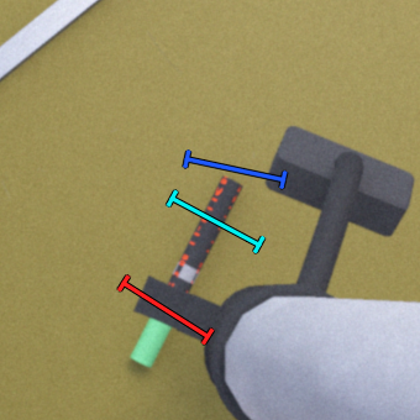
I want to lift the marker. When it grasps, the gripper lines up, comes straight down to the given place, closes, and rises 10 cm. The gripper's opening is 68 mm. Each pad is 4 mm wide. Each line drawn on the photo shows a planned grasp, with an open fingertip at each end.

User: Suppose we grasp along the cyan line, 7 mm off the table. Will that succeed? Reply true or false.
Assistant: true
